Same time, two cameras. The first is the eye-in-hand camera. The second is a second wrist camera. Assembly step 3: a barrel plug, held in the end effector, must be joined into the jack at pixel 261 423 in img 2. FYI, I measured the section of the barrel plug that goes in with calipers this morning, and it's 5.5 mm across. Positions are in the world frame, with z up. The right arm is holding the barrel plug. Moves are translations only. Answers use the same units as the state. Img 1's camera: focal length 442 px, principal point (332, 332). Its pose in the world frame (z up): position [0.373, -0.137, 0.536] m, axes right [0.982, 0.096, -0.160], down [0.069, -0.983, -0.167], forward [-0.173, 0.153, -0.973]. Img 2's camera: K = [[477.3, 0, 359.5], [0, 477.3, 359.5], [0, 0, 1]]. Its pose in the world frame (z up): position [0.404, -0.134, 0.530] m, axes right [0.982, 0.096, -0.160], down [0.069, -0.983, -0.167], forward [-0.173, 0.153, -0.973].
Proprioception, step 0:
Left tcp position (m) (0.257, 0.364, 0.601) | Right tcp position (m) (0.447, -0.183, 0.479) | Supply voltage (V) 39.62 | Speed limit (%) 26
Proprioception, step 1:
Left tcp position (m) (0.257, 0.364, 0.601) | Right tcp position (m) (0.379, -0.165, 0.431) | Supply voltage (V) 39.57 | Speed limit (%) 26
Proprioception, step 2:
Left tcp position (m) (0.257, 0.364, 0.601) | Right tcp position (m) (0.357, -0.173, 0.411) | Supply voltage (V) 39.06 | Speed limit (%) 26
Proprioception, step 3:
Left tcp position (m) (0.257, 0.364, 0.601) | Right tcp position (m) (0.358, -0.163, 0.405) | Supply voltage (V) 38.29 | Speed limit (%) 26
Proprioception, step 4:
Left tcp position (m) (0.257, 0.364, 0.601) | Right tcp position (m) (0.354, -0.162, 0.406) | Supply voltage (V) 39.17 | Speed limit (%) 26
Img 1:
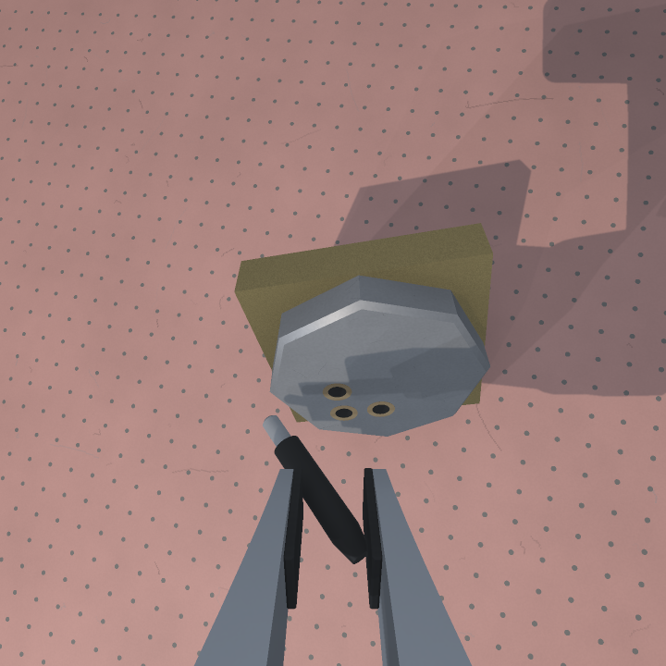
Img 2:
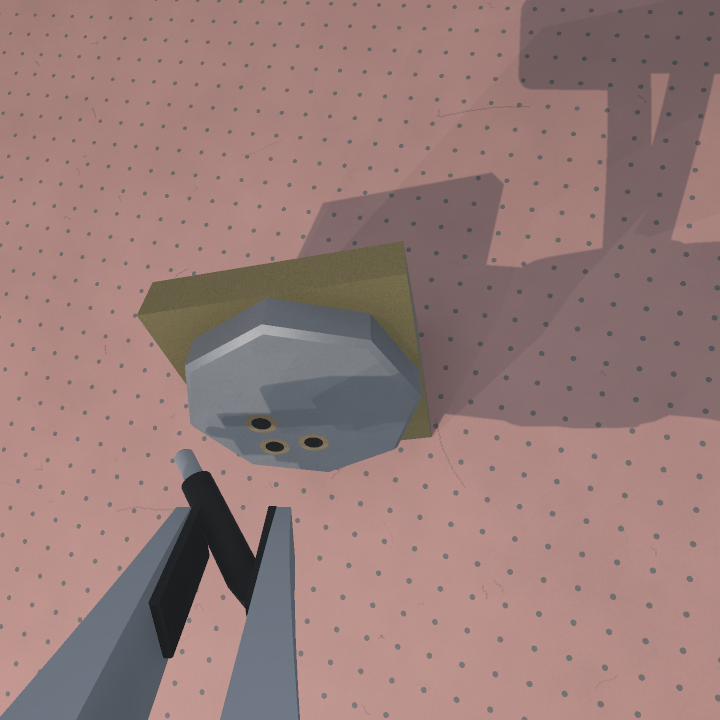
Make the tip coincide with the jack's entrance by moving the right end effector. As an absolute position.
(0.374, -0.151, 0.397)
